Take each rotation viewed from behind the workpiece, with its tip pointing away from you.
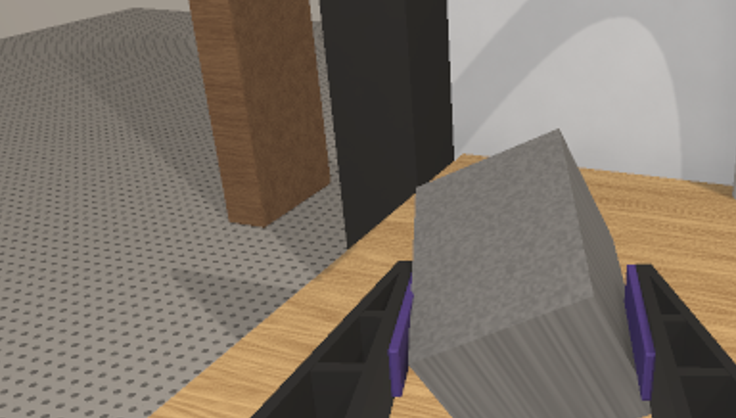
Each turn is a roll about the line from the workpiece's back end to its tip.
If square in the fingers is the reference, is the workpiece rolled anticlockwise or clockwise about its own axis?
anticlockwise
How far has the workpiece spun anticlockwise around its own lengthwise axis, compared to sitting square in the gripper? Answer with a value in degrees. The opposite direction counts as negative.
24
